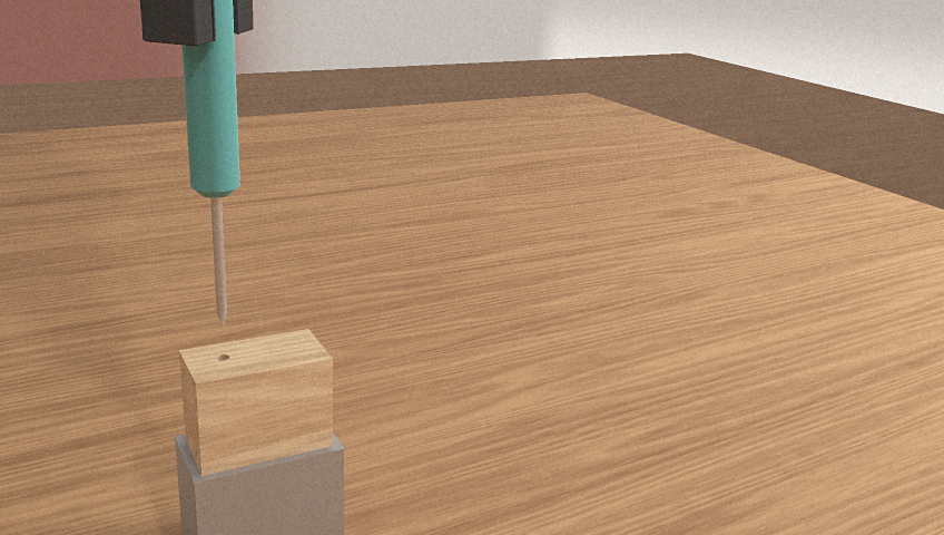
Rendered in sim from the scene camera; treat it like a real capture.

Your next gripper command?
It's lined up and straight, so slide it straight in.
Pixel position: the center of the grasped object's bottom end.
x=222, y=326
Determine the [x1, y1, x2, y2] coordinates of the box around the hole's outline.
[215, 354, 229, 360]
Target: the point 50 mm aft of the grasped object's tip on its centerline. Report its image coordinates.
x=212, y=124
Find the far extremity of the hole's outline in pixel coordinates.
x=222, y=354
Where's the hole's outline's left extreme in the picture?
x=215, y=357
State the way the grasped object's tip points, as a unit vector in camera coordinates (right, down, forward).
[-0.05, 0.93, 0.37]
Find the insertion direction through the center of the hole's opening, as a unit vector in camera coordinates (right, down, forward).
[-0.05, 0.93, 0.37]
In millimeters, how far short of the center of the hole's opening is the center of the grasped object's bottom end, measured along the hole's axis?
8.5 mm
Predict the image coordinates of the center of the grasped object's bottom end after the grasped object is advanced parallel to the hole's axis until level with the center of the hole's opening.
x=224, y=357
